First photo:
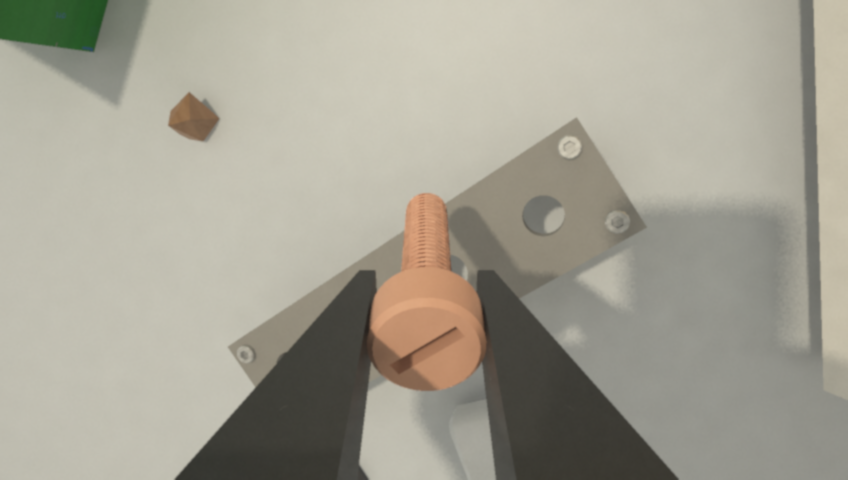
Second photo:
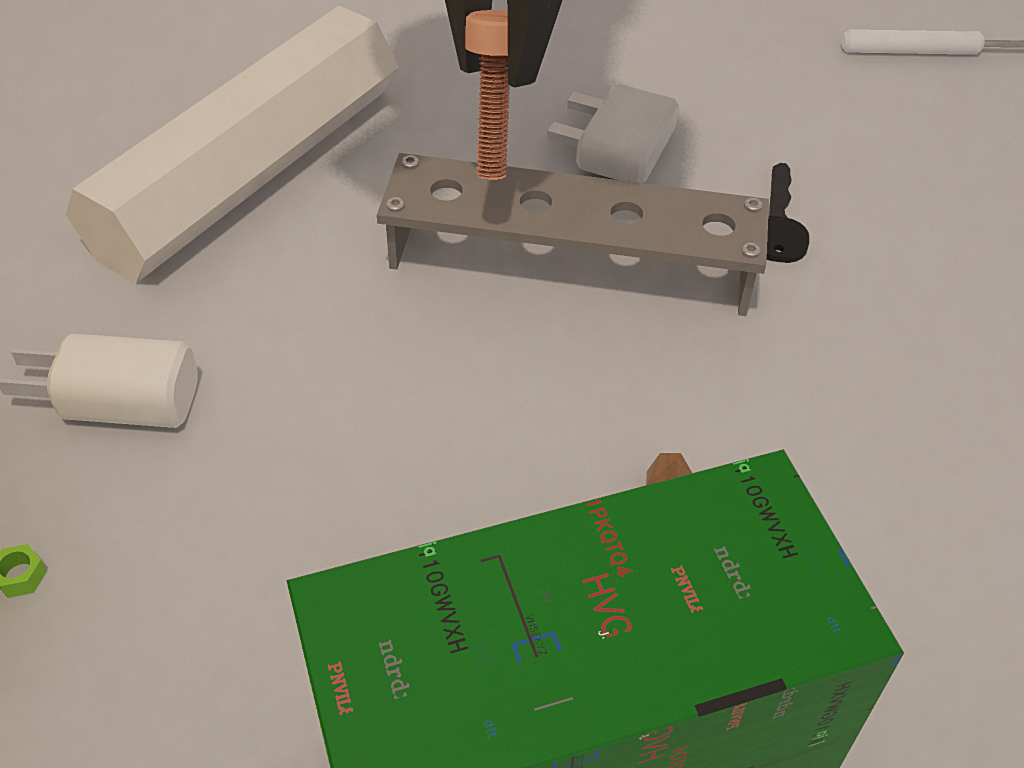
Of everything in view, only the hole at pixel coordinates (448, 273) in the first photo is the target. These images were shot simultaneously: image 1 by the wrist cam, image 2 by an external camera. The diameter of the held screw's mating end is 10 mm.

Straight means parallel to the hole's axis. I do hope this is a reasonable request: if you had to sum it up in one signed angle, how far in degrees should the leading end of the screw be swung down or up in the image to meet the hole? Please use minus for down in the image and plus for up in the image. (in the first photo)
-16°

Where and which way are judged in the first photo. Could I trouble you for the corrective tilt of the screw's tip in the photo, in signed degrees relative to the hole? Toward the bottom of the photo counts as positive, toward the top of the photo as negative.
+16°

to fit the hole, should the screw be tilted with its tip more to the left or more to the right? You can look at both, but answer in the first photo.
right

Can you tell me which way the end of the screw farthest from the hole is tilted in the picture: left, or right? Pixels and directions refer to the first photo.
Right

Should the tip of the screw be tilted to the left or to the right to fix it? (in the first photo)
The tip should be tilted to the right.

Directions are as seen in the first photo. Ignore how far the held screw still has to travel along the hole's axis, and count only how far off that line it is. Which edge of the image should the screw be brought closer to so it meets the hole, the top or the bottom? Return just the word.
bottom

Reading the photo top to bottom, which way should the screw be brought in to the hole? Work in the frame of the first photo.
Toward the bottom

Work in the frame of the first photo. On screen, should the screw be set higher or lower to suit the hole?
lower
